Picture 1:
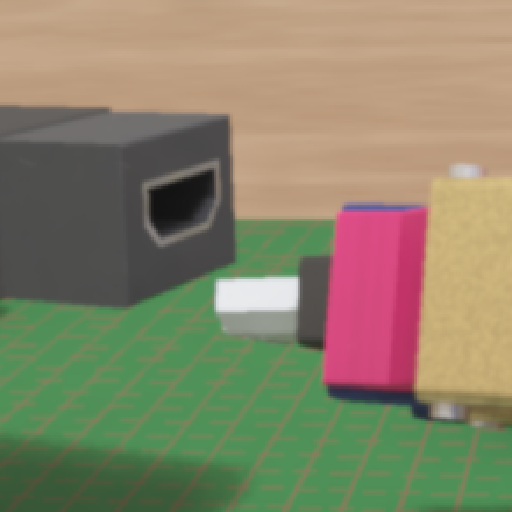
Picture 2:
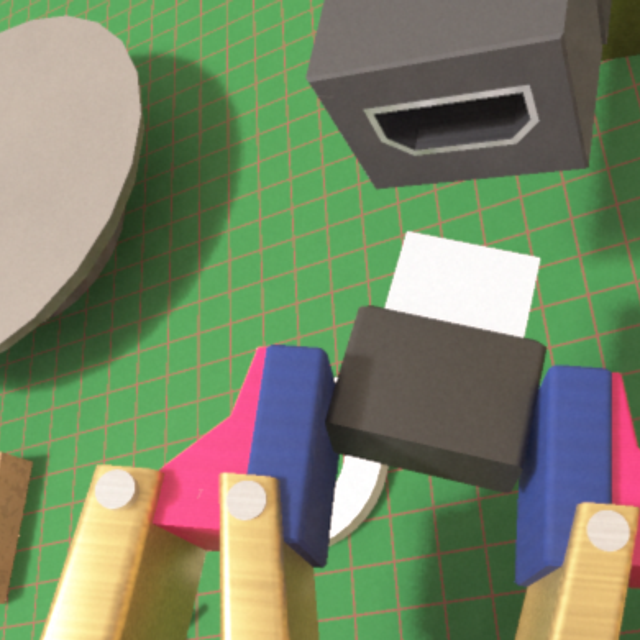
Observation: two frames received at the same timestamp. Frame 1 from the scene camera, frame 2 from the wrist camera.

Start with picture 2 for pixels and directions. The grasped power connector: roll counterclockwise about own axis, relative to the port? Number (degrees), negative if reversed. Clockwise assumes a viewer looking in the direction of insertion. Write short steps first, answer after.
Across its tip, its midline runs from (407, 245) to (535, 271)
Matched to the port, that would run from (411, 259) to (536, 257)
So it's rolled about 20° clockwise
=> -20

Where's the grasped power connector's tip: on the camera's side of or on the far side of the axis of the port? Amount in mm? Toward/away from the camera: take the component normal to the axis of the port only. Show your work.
Picture 2: tip at (471, 258), port at (453, 124)
Picture 1: tip at (250, 314), port at (183, 204)
Let g be the gap along the axis, d the offset away from picture 2's camera, and s the offset to the right in picture 2
s ≈ 5.3 mm
In picture 2 it looks 17.1 mm out along the axis: 0.77 g + 0.63 d - 0.02 s = 17.1
In picture 1 it looks 15.2 mm across the axis (down is positive): 0.98 d + 0.18 s = 15.2
Solving: g = 10.5 mm, d = 14.5 mm
=> far side, 14.5 mm

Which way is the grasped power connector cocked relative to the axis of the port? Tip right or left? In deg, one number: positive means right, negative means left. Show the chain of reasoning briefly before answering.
Tip at (471, 258)
30 mm back along its center line: (424, 445)
If it were straight, that would be at (440, 454)
The difference has a component of 17.6 px left
At about 7.47 px/mm, that's 17.6 / 7.47 = 2.4 mm
Its back end leans asin(2.4 / 30) = 5° that way, so its tip points right
=> 5

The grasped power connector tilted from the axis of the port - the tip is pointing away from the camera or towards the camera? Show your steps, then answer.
If it were straight, the grasped power connector would be seen about 60° from end-on
It's seen about 55° from end-on
Its back end leans 60 - 55 = 5° towards the camera, so its tip points away from the camera
=> away

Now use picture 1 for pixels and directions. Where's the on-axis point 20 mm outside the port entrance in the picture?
(309, 210)

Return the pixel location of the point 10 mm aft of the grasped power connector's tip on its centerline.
(312, 313)

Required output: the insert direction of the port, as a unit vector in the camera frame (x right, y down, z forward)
[-0.87, -0.03, 0.49]

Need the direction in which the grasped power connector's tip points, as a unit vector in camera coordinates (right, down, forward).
[-0.84, 0.07, 0.54]

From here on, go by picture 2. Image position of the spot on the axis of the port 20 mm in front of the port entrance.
(430, 260)

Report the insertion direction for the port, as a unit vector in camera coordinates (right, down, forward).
[0.17, -0.95, 0.25]

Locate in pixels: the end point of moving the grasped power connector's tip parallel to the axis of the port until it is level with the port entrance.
(480, 196)

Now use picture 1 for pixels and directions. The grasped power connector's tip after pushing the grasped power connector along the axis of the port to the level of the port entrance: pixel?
(186, 309)
